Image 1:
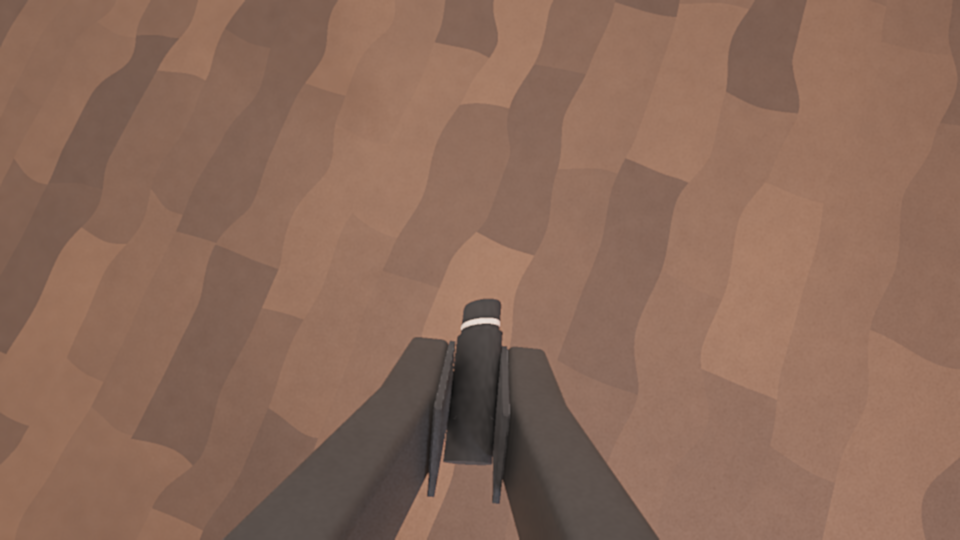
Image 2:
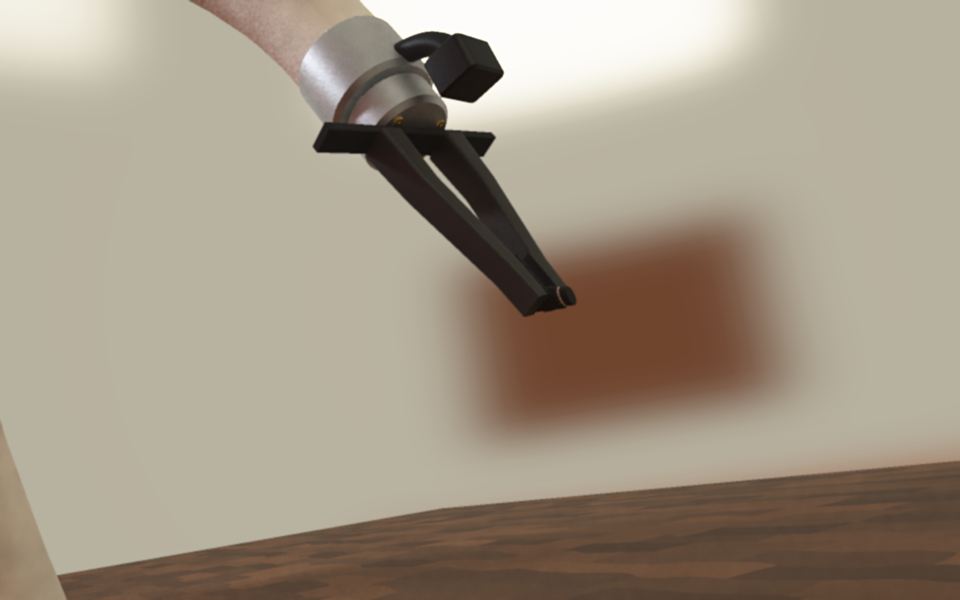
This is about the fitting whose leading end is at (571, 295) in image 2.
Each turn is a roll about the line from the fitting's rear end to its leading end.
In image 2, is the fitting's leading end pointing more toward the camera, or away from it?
Toward

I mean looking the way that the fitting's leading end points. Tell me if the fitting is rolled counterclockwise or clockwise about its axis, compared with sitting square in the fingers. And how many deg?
Clockwise, 32°
